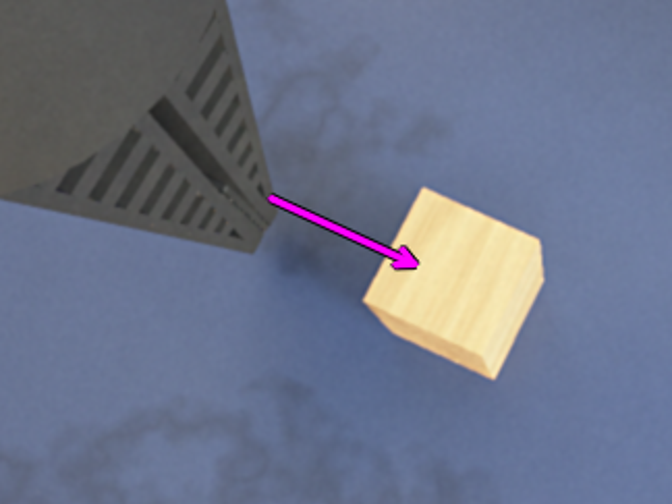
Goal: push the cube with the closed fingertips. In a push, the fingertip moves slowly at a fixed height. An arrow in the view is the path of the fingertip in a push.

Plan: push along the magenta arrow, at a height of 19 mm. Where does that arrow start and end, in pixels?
From (271, 198) to (414, 264)

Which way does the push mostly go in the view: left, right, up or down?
right

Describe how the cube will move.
It slides along with almost no turn.
